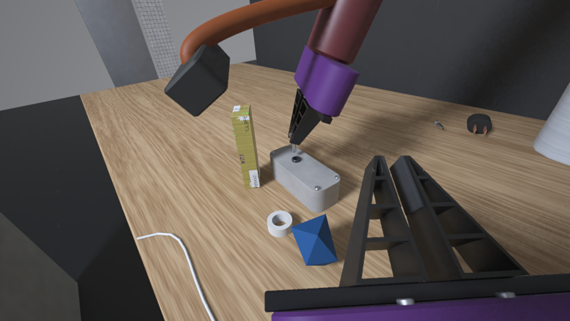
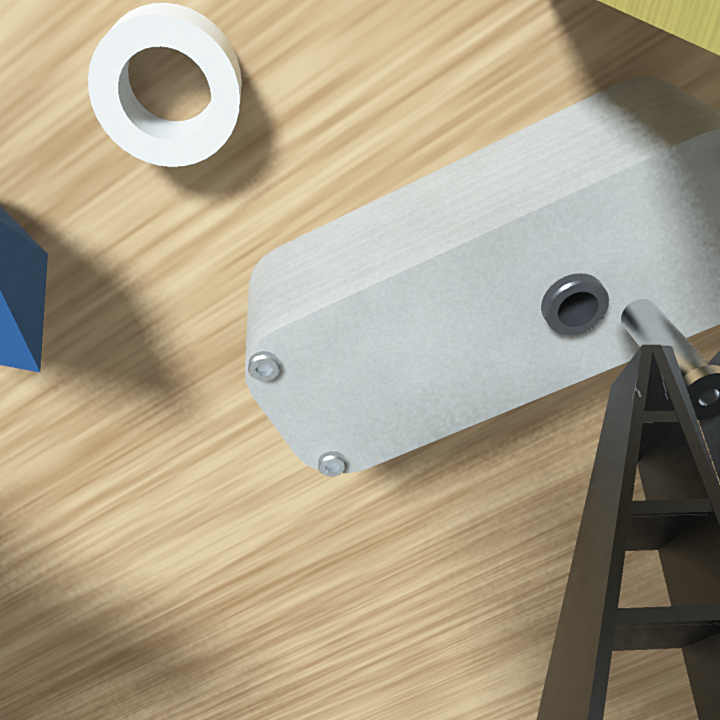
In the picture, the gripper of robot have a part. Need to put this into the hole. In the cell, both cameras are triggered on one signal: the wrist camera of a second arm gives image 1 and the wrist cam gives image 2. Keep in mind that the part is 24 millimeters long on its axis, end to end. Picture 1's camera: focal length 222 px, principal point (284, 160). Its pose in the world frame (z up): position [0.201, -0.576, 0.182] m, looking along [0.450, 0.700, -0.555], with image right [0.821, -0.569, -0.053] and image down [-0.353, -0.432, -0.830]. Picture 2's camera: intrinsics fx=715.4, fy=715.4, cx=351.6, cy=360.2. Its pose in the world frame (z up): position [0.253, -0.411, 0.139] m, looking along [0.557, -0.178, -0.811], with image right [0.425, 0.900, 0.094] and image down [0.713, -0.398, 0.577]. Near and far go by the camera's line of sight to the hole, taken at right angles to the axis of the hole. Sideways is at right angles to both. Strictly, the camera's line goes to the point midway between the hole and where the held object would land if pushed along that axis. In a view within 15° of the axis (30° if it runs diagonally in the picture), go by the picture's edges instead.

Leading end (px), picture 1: (293, 151)
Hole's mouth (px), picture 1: (296, 158)
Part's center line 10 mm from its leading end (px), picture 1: (293, 144)
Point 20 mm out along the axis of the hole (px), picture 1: (295, 143)
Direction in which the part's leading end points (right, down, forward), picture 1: [0.09, 0.82, 0.57]
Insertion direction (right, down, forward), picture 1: [0.05, 0.83, 0.55]
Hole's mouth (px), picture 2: (578, 309)
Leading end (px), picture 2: (638, 314)
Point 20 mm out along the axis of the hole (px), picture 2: (623, 376)
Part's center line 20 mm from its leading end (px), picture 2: (695, 380)
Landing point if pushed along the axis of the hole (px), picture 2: (627, 301)
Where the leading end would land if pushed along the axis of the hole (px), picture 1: (293, 154)
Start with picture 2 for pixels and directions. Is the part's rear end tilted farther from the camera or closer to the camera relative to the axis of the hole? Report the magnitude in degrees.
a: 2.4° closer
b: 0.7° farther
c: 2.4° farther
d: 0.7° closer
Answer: a
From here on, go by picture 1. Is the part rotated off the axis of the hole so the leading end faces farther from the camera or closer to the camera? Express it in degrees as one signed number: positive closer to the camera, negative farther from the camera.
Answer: -1.2
